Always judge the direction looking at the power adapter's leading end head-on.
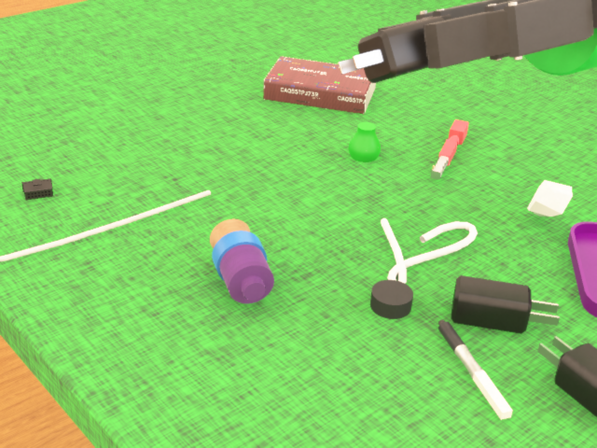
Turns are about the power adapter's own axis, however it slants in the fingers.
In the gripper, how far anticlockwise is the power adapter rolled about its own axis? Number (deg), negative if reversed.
11

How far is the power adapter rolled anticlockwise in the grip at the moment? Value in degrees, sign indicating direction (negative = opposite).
11
